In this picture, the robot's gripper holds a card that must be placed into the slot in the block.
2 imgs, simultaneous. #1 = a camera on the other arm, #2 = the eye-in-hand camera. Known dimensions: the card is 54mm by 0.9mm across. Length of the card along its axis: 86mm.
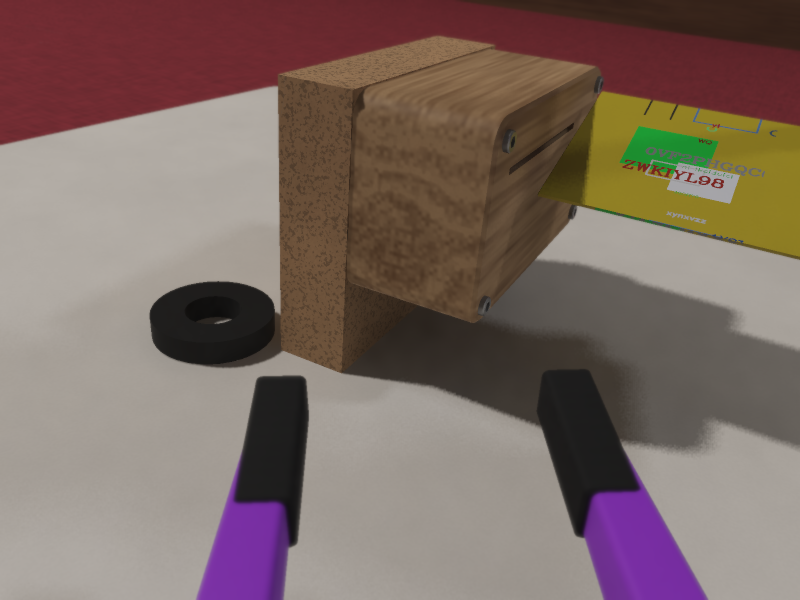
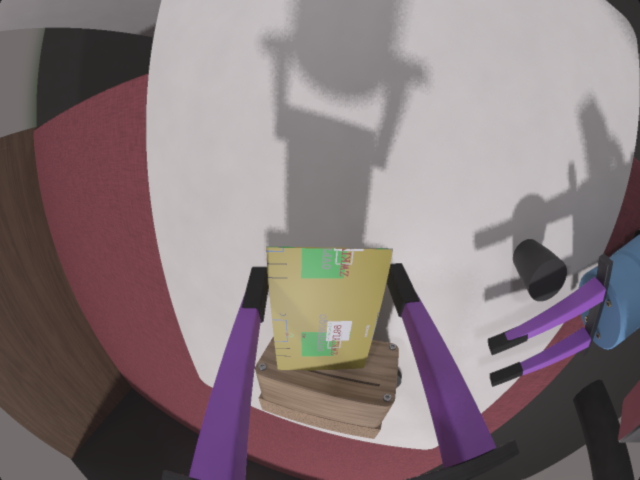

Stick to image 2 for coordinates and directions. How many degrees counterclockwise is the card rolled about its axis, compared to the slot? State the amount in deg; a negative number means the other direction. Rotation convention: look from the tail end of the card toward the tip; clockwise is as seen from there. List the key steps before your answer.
Across its tip, its midline runs from (280,369) to (361,368)
Matched to the slot, that would run from (283,359) to (361,378)
So it's rolled about 19° counterclockwise
=> 19

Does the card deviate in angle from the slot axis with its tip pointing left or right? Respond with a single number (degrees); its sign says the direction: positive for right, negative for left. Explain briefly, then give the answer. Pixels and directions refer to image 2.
Tip at (321,369)
50 mm back along its center line: (326,312)
If it were straight, that would be at (326,312)
The difference has a component of 0.0 px right
At about 2.04 px/mm, that's 0.0 / 2.04 = 0.0 mm
Its tail end leans asin(0.0 / 50) = 0° that way
=> 0

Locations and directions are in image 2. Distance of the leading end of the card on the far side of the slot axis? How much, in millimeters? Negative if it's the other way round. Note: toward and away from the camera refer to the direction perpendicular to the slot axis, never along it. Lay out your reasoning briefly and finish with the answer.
Image 2: tip at (321,369), slot at (337,376)
Image 1: tip at (572,139), slot at (545,145)
Let g be the gap along the axis, d the offset away from image 2's camera, and s the offset to the right in image 2
s ≈ -10.4 mm
In image 2 it looks 3.0 mm out along the axis: 0.55 g + 0.84 d + 0.05 s = 3.0
In image 1 it looks 6.8 mm out along the axis: 0.97 g + 0.11 d - 0.23 s = 6.8
Solving: g = 4.4 mm, d = 1.3 mm
=> 1.3

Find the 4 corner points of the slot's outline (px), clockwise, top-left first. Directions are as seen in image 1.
(510,167), (573,122), (572,128), (509,175)

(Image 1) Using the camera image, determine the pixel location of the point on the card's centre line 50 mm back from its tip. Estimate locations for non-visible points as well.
(764,179)

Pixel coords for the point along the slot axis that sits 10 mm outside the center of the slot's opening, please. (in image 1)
(581,153)

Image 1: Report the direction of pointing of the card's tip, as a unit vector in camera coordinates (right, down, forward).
[-0.88, -0.29, 0.38]

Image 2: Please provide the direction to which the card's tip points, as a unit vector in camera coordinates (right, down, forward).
[-0.04, 0.90, 0.43]

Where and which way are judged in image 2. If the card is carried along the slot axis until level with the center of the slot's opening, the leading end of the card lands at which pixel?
(321,373)

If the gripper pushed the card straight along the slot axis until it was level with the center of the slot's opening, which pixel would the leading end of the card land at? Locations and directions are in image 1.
(556,136)

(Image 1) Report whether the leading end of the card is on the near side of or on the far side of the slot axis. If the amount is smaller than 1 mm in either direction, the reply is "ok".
far side
